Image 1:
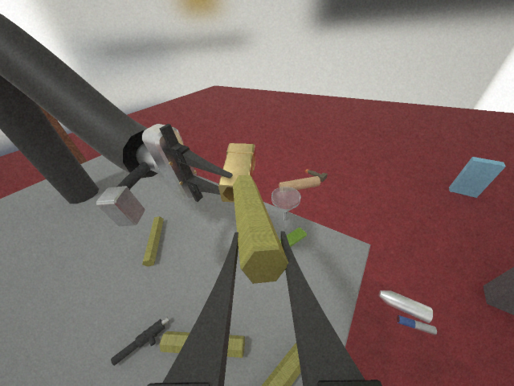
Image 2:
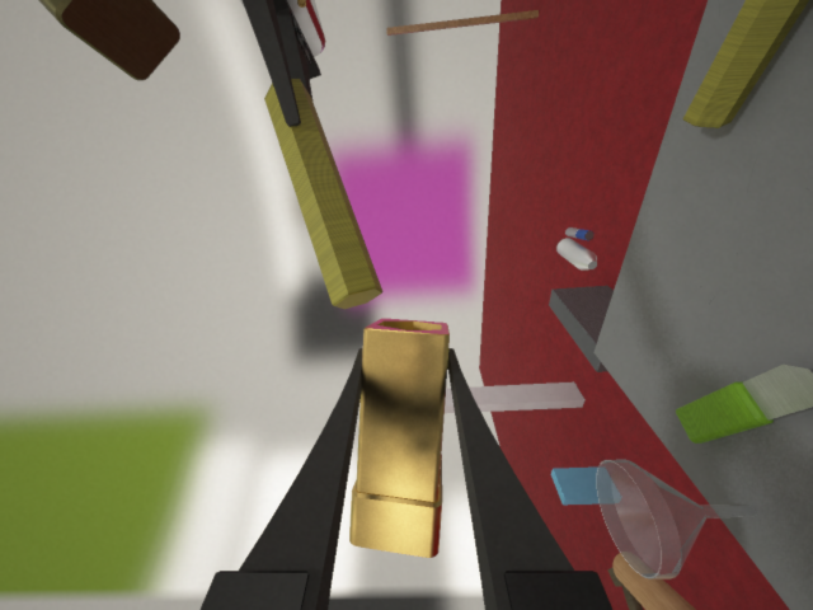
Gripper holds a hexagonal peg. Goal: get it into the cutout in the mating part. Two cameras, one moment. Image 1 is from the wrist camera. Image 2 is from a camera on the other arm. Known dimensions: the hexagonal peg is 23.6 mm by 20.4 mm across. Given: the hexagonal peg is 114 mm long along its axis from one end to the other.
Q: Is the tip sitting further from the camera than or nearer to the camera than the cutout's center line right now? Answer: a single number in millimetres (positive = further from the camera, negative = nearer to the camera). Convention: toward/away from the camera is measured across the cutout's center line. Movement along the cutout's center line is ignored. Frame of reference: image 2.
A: 18.4

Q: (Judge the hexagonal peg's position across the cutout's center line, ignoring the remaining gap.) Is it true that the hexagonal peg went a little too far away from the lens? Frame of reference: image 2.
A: Yes

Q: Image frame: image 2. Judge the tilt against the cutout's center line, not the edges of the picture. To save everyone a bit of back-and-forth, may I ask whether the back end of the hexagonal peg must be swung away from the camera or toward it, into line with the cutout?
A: Toward

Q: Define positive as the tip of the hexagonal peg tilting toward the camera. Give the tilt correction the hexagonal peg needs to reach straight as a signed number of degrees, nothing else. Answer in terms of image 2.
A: -18.3

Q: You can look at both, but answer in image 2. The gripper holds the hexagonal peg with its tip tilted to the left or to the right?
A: The tip is tilted to the right.

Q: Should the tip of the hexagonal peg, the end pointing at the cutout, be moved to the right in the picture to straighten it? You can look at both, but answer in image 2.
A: No

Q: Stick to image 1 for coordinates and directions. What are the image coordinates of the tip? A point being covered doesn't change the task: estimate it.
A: [244, 184]

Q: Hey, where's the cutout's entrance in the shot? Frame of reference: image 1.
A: [234, 194]

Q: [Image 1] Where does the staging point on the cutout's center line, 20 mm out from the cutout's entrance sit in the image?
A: [231, 208]

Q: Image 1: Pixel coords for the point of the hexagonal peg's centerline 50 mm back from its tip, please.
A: [250, 206]

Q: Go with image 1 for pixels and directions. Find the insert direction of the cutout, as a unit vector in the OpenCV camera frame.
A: [0.07, -0.75, 0.66]

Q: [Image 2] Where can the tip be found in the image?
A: [359, 299]

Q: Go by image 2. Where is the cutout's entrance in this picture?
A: [410, 325]

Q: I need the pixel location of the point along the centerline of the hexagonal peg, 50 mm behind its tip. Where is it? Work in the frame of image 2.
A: [325, 203]

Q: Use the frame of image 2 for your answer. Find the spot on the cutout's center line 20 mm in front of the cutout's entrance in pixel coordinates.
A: [413, 273]

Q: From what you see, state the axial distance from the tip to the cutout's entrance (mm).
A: 7.7 mm

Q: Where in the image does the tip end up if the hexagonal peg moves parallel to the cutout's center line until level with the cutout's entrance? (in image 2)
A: [358, 316]

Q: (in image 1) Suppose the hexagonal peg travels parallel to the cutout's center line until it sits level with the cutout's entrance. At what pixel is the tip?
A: [245, 179]
